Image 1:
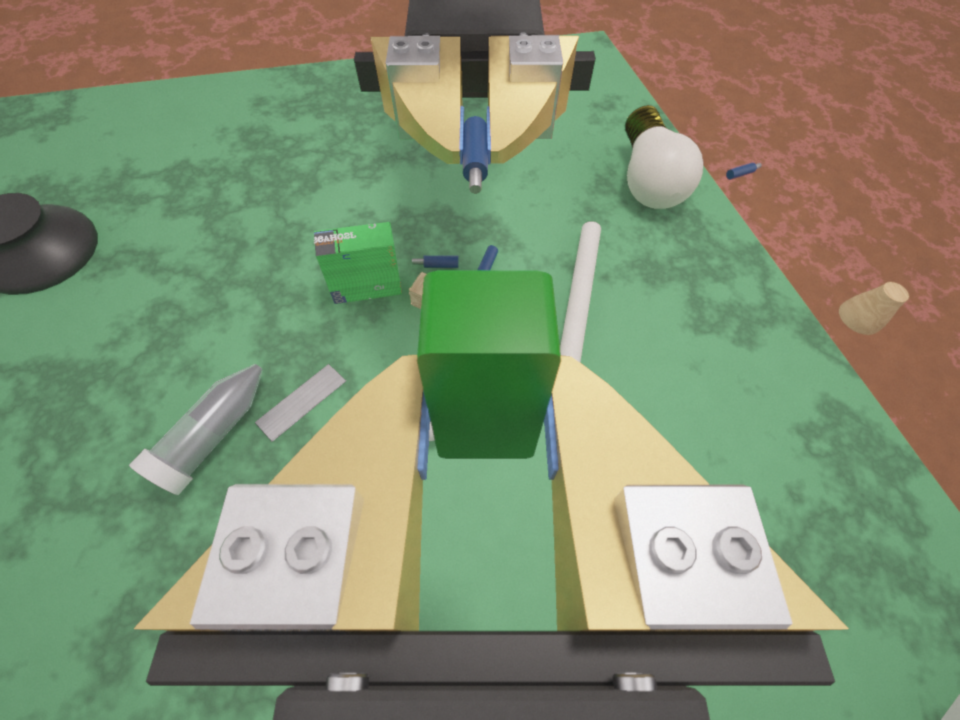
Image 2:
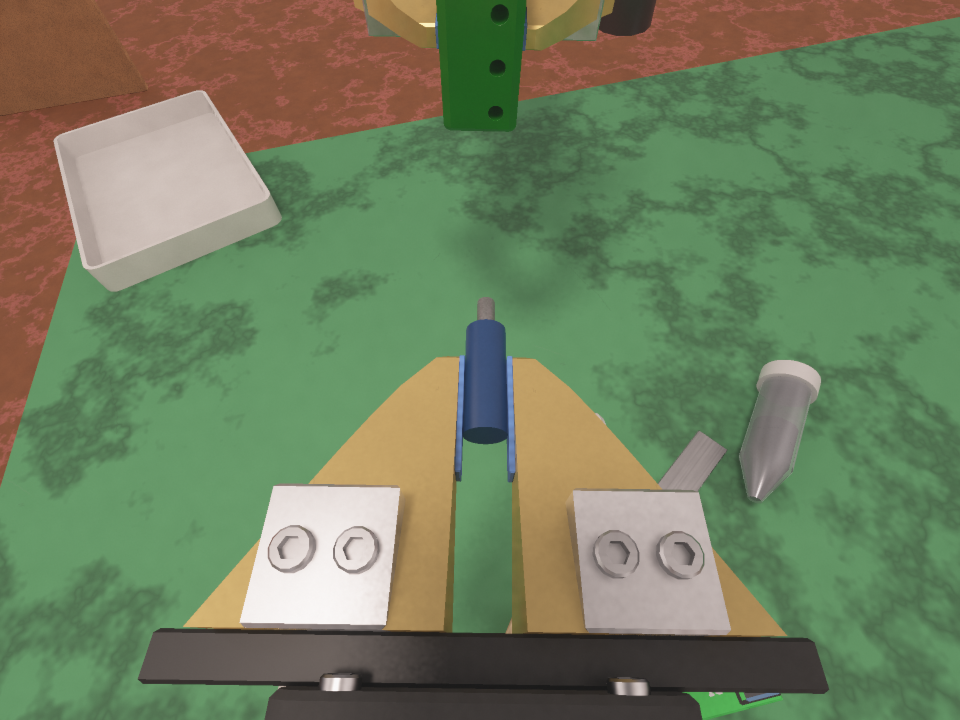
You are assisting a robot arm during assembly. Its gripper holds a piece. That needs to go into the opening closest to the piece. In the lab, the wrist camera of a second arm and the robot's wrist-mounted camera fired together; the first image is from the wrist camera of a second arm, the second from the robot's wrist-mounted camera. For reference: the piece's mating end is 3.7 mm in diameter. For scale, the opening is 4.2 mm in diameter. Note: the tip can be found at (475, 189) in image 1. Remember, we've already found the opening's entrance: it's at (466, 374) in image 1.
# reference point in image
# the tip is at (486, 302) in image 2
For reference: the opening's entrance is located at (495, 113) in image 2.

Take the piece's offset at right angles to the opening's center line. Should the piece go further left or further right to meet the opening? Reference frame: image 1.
left
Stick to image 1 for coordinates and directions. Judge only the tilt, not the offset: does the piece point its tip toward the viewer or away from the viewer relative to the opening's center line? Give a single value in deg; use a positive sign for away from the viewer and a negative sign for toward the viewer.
2.3
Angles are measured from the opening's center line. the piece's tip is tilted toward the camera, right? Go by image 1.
no
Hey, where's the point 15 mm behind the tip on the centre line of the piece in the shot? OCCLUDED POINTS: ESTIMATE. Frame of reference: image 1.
(475, 156)
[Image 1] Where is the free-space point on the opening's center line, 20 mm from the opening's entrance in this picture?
(467, 305)
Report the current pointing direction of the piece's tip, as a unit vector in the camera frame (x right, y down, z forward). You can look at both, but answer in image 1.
[0.01, 0.87, -0.49]
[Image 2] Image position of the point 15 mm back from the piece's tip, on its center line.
(485, 363)
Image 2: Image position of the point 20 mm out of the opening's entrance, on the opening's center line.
(495, 160)
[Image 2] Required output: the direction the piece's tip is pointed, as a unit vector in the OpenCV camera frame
[0.01, -0.85, 0.53]
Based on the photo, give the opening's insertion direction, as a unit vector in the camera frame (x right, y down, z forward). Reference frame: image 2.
[0.02, -0.87, 0.49]
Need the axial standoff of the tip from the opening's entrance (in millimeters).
64.5
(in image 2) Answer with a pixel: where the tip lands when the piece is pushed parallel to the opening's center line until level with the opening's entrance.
(489, 114)
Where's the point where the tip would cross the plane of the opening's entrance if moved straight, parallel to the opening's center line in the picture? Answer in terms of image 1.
(474, 375)
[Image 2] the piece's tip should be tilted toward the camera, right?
yes
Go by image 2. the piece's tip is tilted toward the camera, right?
no
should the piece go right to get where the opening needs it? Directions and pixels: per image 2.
yes
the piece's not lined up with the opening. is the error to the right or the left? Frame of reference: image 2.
to the left
